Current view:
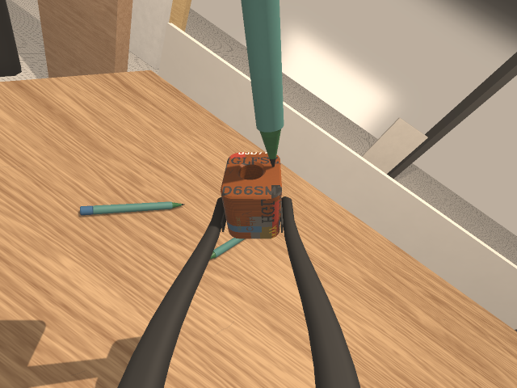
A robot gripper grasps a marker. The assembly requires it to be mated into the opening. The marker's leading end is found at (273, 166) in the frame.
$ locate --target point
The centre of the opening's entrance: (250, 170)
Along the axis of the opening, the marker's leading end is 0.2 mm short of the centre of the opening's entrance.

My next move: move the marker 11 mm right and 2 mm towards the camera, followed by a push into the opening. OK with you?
Not yet. That move goes the wrong way. Swing the marker's tail end 4 degrees right, pivoting on its leading end. Shift the marker 11 mm left and 2 mm towards the camera. Then slide it straight in.
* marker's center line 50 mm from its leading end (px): (264, 51)
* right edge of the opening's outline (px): (263, 170)
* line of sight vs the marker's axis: 55 degrees
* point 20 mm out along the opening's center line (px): (248, 133)
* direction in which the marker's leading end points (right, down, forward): [0.11, 0.74, 0.66]
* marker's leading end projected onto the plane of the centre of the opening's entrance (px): (273, 166)
